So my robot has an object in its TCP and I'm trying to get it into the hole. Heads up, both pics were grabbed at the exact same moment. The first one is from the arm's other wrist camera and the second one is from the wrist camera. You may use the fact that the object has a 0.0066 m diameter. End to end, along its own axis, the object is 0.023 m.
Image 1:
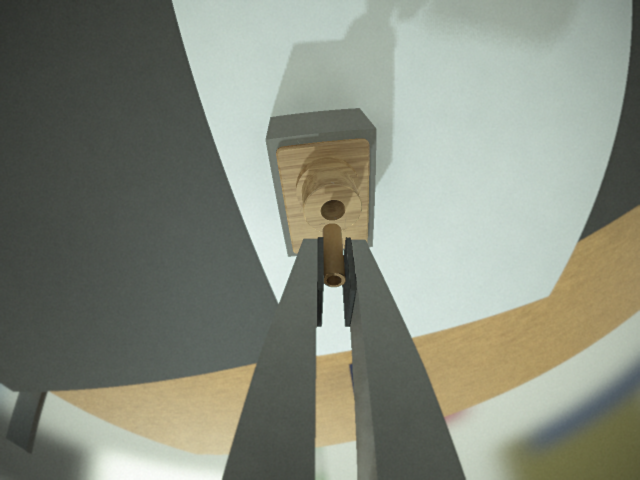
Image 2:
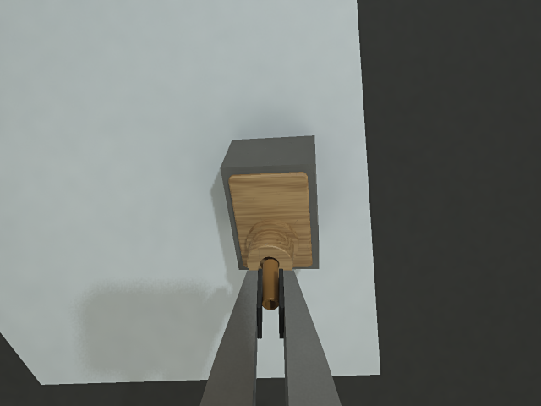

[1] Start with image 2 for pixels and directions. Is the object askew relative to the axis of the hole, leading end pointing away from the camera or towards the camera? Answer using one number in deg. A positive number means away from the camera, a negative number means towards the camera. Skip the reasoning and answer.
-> +1

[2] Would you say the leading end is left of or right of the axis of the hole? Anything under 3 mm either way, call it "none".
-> none

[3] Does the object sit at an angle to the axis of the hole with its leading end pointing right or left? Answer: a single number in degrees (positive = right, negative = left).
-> -5

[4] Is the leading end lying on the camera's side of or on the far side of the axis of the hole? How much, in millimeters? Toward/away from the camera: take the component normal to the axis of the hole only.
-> 5 mm to the camera's side

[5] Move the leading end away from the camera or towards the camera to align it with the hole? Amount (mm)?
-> 5 mm away

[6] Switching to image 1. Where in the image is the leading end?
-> (331, 230)

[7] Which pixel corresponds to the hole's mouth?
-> (333, 210)

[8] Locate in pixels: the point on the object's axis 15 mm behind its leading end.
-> (333, 261)

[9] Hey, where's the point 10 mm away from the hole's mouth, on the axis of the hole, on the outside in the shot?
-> (336, 227)

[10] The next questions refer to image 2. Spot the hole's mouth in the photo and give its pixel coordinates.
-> (269, 264)

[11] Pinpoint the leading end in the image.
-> (270, 264)

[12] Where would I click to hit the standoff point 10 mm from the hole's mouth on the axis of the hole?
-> (267, 279)

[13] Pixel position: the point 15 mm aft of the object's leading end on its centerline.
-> (270, 289)

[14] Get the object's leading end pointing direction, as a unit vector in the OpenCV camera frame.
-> [0.00, -0.54, 0.84]

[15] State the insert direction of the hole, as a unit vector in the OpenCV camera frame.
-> [0.09, -0.54, 0.83]

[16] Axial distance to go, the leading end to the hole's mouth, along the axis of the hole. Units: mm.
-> 6 mm

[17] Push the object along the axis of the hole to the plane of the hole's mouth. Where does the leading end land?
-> (271, 256)

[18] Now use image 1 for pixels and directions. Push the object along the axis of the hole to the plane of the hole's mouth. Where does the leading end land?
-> (330, 221)
